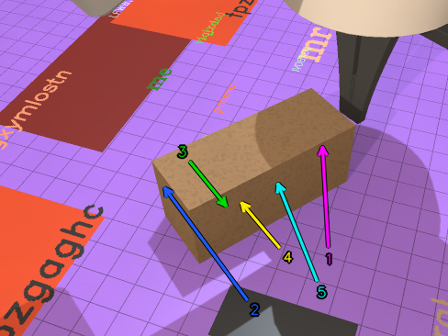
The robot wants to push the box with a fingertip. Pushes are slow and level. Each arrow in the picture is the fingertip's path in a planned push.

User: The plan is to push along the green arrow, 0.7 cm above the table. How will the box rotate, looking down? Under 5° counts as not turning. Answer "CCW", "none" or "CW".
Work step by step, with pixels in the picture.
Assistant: The push goes from [190, 161] to [225, 205].
In the picture, it goes mostly down.
The center of mass is at [257, 172]. Projected to the push's height, it's at [258, 189].
The push's line passes left of the center of mass.
Pushing down, left of the center of mass, turns it counterclockwise.
Answer: CCW
